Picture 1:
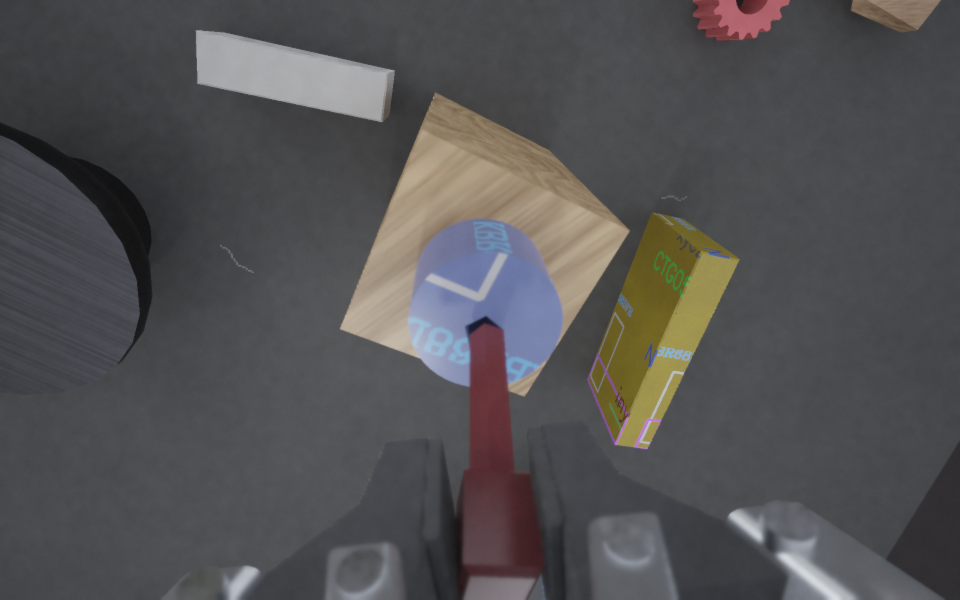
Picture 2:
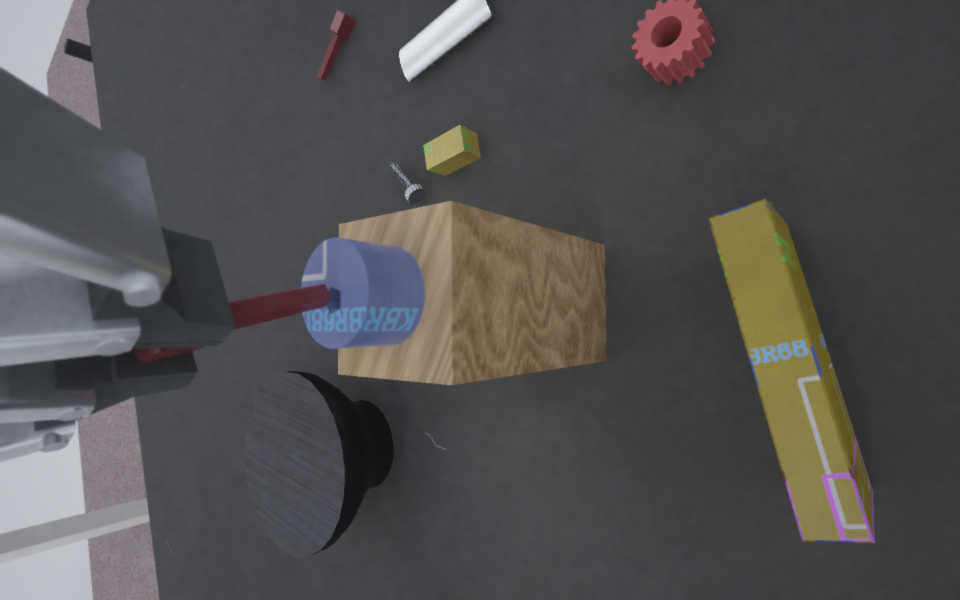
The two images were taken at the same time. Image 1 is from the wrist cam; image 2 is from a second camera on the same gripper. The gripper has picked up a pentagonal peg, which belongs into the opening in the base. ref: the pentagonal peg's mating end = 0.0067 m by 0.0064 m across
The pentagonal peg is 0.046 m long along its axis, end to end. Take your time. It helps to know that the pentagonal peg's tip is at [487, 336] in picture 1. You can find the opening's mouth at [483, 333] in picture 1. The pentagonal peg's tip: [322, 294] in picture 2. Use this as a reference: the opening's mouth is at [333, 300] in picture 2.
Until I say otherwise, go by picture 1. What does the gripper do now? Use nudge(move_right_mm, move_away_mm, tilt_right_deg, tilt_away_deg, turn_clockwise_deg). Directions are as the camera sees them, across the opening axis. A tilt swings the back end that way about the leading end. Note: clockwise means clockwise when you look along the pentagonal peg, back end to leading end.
nudge(-0.8, 1.2, 4, -13, 18)
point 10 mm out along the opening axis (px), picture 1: [486, 360]
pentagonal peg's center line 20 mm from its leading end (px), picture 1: [491, 421]
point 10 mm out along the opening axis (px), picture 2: [300, 299]
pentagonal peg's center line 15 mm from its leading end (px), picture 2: [273, 305]
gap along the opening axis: 0.35 cm
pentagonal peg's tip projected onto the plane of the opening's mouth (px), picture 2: [333, 295]
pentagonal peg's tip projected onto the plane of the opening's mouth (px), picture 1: [486, 327]
